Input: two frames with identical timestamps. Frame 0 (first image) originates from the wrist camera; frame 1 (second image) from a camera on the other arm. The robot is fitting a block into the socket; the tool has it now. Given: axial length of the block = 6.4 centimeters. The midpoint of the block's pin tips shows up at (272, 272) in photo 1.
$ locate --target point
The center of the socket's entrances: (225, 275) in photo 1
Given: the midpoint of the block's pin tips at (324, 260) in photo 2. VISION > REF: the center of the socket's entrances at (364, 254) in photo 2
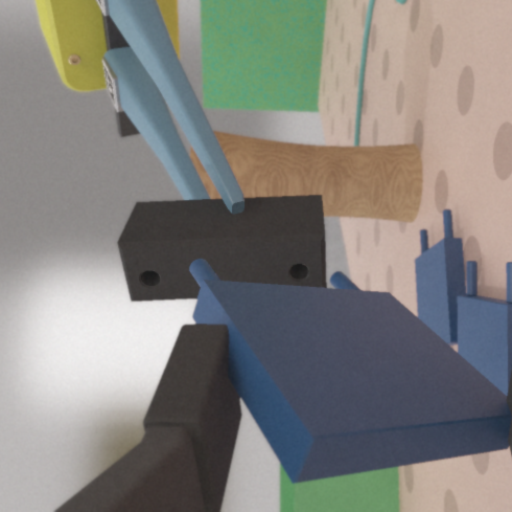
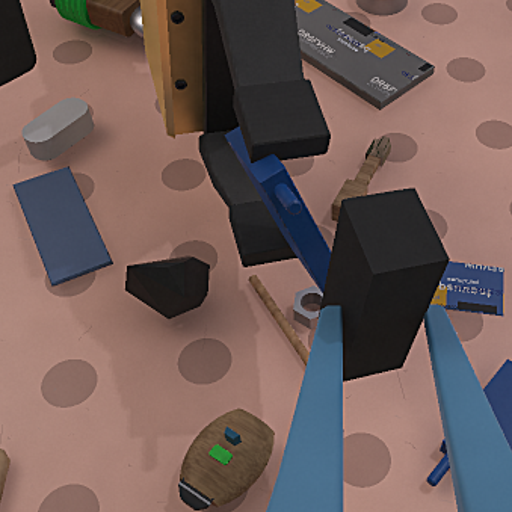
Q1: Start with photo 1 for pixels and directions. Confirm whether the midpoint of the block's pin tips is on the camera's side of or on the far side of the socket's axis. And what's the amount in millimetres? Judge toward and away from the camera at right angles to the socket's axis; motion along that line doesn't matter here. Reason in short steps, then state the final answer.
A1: Photo 1: leading end at (272, 272), socket at (225, 275)
Photo 2: leading end at (324, 260), socket at (364, 254)
Let g be the gap along the axis, d the offset away from photo 1's camera, and s the offset to the right in photo 1
s ≈ 12.2 mm
In photo 1 it looks -2.8 mm out along the axis: 0.57 g + 0.82 d - 0.05 s = -2.8
In photo 2 it looks 3.2 mm out along the axis: 0.85 g - 0.11 d - 0.52 s = 3.2
Solving: g = 10.0 mm, d = -9.6 mm
So: 9.6 mm to the camera's side

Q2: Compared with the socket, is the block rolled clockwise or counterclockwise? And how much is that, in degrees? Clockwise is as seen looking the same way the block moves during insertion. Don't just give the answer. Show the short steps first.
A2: Across its leading end, its midline runs from (269, 279) to (274, 264)
Matched to the socket, that would run from (272, 279) to (271, 264)
So it's rolled about 24° clockwise
So: 24 degrees clockwise

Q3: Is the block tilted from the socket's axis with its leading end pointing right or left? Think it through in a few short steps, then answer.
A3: Leading end at (272, 272)
50 mm back along its center line: (380, 394)
If it were straight, that would be at (264, 423)
The difference has a component of 114.0 px right
At about 5.19 px/mm, that's 114.0 / 5.19 = 22.0 mm
Its tail end leans asin(22.0 / 50) = 26° that way, so its leading end points left
So: left

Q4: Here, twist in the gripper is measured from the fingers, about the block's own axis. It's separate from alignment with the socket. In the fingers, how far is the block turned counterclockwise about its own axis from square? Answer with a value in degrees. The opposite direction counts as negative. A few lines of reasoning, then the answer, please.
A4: Across its leading end, its midline runs from (269, 279) to (274, 264)
Square in the fingers, that would run from (272, 279) to (271, 264)
So it's rolled about 24° clockwise
So: -24

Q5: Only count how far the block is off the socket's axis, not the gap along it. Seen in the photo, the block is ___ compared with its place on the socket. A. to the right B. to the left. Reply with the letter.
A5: A

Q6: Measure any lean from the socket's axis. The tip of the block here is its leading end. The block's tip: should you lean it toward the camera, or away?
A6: toward
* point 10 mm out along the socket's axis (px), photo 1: (221, 297)
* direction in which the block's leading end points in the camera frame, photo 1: [-0.50, -0.42, 0.76]
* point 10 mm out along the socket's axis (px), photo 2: (353, 228)
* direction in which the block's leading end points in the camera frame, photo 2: [0.34, 0.50, -0.80]
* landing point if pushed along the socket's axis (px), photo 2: (334, 286)
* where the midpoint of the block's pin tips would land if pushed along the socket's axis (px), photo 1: (273, 251)

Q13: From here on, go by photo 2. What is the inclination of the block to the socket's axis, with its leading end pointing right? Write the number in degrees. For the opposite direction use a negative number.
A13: +10

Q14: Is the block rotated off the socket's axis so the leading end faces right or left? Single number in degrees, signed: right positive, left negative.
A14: +10
